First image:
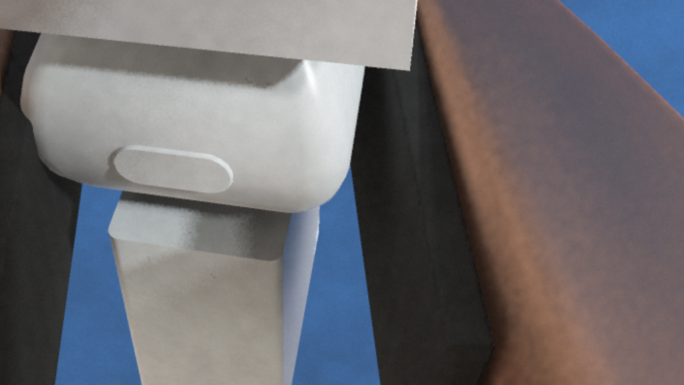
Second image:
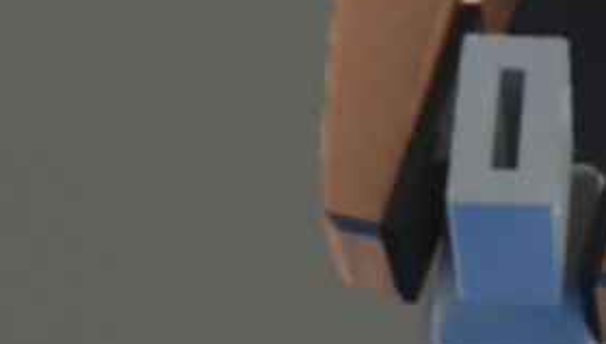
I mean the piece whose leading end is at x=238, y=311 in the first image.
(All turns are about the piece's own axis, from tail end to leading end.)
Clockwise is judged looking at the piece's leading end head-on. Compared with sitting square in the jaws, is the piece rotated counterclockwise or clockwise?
Counterclockwise
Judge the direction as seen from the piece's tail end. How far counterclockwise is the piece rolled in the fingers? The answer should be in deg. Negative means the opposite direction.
-12
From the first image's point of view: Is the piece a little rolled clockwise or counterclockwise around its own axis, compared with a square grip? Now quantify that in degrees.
Clockwise, 12°
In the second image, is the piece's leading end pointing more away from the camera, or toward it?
Toward
